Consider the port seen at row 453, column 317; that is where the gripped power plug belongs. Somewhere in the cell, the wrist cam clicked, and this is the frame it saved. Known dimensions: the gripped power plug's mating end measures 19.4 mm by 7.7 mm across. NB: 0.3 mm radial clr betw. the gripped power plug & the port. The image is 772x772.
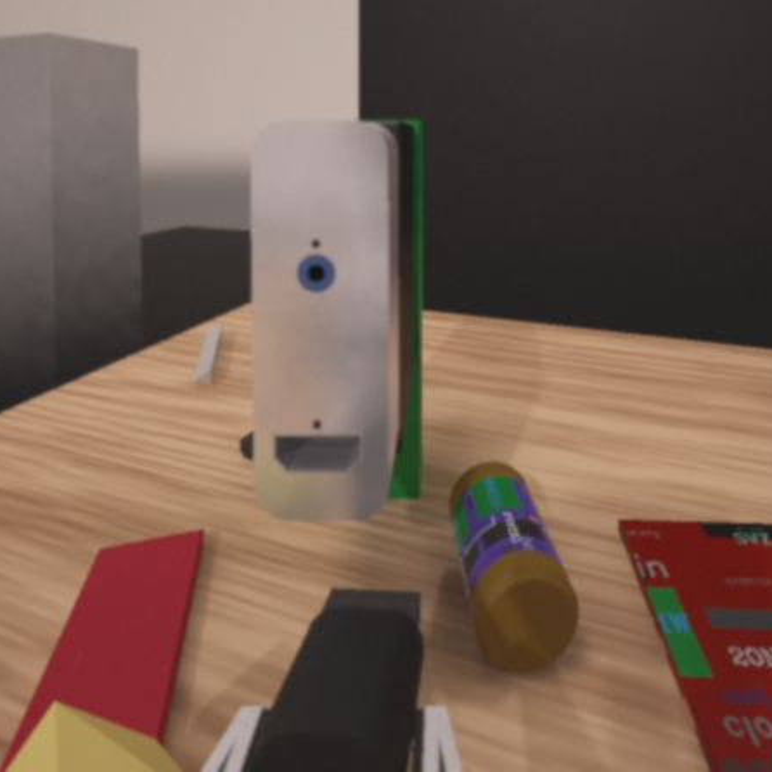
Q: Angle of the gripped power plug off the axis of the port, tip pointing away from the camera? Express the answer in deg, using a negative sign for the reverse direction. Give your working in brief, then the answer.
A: If it were straight, the gripped power plug would be seen about 42° from end-on
It's seen about 30° from end-on
Its rear end leans 42 - 30 = 12° closer to the camera, so its tip points farther from the camera
Final answer: 12

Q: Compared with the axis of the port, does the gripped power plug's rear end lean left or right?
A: left

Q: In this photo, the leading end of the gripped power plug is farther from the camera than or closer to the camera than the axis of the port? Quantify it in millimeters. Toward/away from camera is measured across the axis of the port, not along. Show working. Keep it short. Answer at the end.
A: Tip at (375, 609), port at (317, 453)
Gap along the axis ≈ 12.3 mm
Pushed straight in, it lands at (382, 564)
Its miss has a component of 91.4 px farther from the camera
Scale that way ≈ 4.16 px/mm
Offset = 91.4 / 4.16 = 22.0 mm
Final answer: 22.0 mm farther
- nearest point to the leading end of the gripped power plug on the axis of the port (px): (303, 487)
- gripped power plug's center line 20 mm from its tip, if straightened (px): (361, 709)
